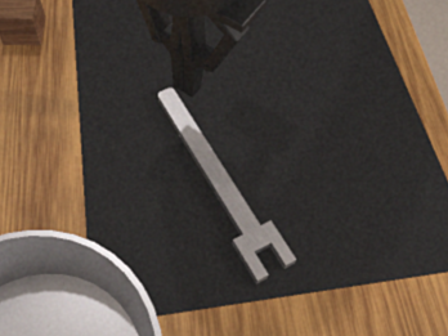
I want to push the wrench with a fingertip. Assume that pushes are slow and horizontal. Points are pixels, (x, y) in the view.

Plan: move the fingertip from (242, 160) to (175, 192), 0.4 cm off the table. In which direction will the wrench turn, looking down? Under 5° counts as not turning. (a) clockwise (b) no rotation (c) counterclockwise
c
